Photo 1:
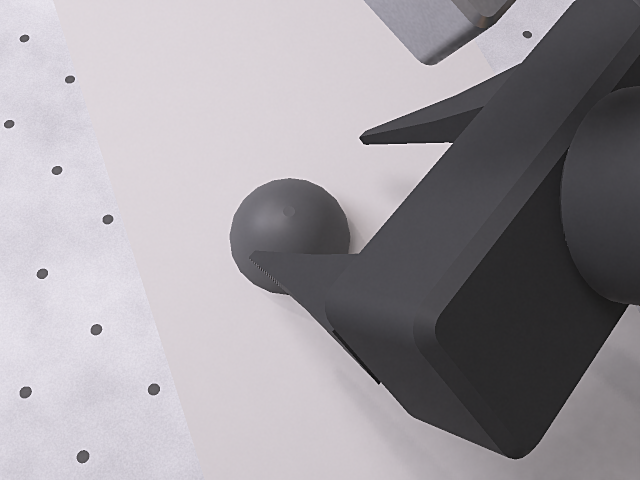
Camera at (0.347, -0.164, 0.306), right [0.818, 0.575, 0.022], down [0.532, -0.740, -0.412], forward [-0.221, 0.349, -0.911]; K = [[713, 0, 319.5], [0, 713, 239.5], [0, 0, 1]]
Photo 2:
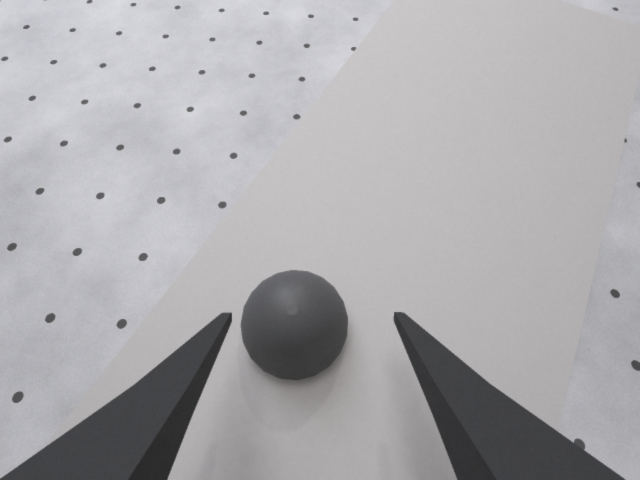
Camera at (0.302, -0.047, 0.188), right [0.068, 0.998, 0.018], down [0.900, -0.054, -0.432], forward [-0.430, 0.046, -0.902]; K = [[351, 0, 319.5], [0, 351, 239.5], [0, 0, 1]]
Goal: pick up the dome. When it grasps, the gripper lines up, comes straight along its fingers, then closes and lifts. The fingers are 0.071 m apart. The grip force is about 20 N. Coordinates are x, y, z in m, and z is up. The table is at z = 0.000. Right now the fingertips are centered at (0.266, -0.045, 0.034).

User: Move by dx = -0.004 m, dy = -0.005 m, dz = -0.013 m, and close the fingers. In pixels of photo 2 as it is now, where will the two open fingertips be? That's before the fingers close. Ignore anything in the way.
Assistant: (227, 315) and (376, 315)

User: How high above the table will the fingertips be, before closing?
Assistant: 0.021 m

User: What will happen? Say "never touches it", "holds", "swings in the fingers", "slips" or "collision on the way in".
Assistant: slips
